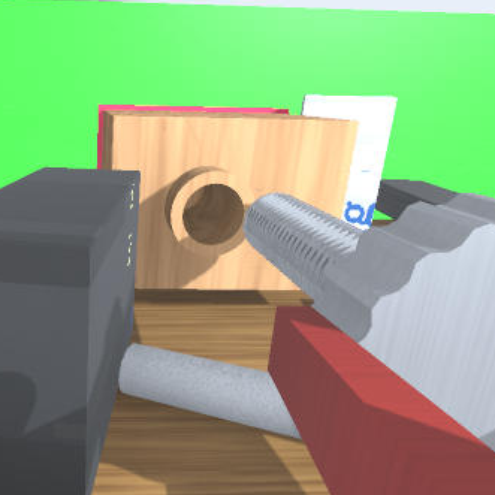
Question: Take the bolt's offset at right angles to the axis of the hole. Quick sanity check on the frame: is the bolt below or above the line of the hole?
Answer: Below

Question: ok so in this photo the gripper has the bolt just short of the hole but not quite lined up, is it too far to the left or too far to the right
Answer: too far to the right

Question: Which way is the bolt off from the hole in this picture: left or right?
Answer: right
